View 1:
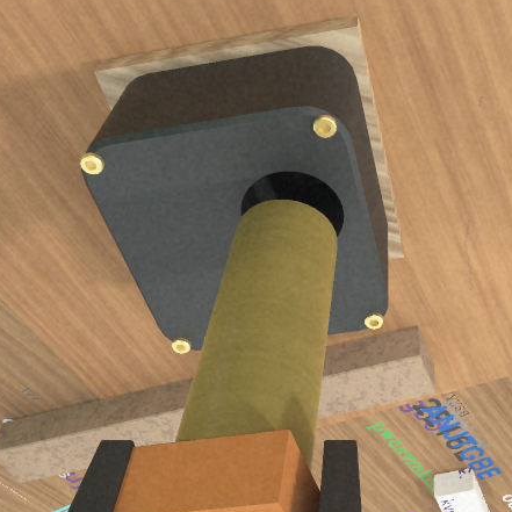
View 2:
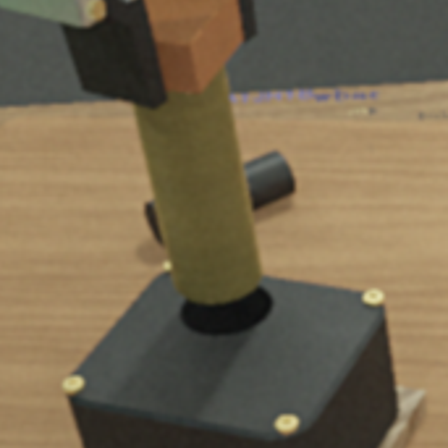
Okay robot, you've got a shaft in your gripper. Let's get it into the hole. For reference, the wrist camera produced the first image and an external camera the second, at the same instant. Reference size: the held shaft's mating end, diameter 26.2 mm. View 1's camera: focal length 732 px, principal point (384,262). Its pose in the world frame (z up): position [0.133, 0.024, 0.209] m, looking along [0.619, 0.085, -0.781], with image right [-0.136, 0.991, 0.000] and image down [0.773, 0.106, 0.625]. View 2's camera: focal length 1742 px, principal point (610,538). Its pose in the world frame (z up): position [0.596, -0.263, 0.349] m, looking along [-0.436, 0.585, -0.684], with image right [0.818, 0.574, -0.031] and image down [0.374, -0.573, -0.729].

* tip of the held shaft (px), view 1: (286,240)
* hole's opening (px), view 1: (292,215)
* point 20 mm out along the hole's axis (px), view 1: (284,261)
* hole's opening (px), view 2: (226,308)
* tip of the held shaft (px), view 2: (218,275)
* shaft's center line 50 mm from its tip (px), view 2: (187,128)
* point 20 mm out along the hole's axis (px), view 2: (214,251)
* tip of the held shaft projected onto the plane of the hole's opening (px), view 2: (225,308)
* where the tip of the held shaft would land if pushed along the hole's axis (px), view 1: (291,214)
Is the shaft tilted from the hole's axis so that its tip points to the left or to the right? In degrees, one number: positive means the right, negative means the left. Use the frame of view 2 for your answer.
-0.6
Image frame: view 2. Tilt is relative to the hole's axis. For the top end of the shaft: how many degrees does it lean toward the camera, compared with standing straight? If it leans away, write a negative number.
+2.6°
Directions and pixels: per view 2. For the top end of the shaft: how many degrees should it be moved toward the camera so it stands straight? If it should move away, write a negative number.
-2.6°
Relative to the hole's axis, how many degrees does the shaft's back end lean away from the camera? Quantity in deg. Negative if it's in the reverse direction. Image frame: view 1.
2.4
